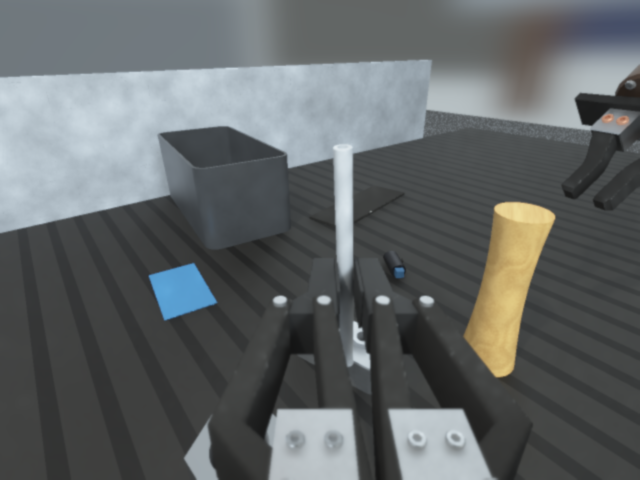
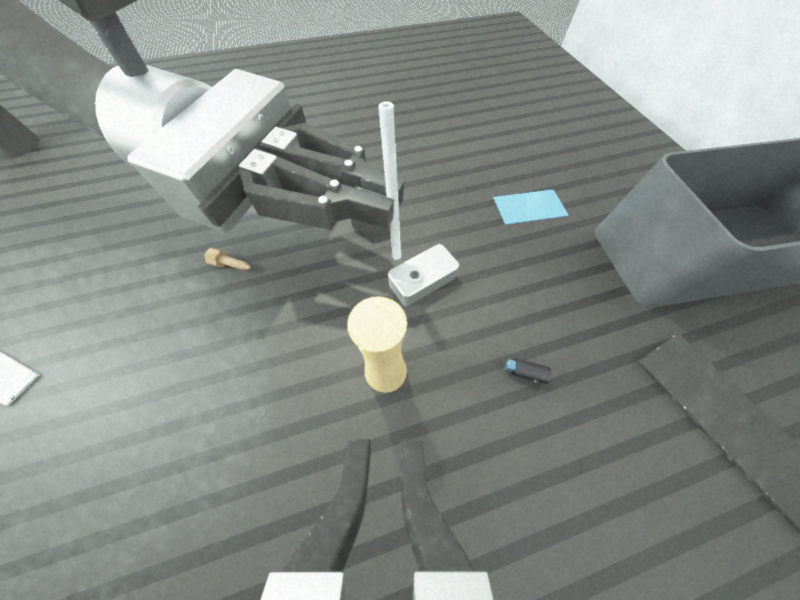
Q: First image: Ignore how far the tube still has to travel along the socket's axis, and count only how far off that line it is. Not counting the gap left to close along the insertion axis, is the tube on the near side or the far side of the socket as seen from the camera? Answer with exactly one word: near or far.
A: near
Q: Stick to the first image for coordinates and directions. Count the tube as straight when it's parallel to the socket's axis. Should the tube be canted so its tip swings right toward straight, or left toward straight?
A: Left
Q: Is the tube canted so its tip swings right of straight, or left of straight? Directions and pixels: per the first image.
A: Right
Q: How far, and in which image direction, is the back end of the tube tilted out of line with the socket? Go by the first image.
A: 2° to the left
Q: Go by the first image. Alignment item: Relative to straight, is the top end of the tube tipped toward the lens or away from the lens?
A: The top end is tipped 4° toward the lens.
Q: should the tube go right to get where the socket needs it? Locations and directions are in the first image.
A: yes
